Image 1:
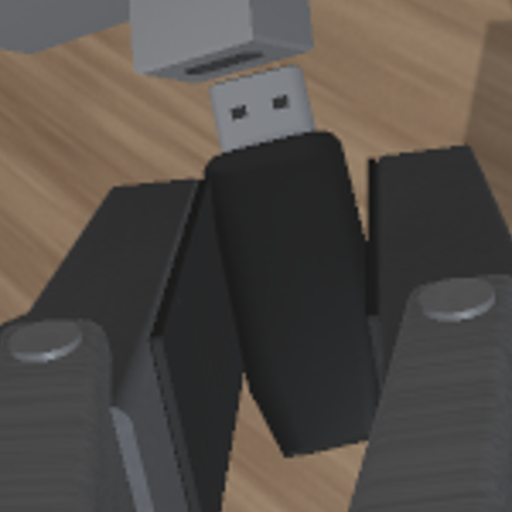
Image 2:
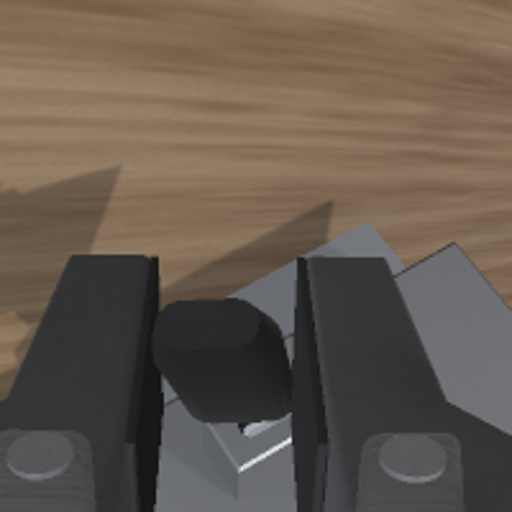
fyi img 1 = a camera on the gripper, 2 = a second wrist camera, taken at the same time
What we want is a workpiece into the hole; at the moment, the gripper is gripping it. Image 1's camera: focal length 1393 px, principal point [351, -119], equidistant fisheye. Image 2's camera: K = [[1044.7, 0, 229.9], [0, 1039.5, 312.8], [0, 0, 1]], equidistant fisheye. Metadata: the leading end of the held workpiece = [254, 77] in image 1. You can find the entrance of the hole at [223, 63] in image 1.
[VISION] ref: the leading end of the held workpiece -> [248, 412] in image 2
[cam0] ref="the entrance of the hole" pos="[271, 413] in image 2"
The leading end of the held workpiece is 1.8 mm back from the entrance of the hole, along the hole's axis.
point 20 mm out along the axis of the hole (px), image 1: [245, 290]
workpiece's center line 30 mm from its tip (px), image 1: [330, 413]
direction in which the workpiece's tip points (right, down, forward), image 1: [-0.22, -0.84, 0.50]
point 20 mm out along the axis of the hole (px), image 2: [280, 335]
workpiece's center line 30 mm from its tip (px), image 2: [211, 332]
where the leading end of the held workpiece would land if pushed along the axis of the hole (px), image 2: [247, 418]
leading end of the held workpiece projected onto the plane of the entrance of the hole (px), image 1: [252, 58]
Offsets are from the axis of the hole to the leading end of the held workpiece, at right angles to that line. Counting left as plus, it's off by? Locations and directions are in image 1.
-2.6 mm
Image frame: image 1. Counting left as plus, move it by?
2.6 mm
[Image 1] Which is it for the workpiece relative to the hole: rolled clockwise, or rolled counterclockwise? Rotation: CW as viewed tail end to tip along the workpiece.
clockwise
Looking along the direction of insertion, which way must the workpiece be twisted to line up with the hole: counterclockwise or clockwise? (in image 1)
counterclockwise
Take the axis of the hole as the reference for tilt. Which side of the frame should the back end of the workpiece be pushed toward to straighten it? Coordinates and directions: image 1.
Left
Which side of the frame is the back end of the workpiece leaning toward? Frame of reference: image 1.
Right
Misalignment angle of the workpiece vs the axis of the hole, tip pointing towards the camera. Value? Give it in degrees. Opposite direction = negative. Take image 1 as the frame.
-10.1
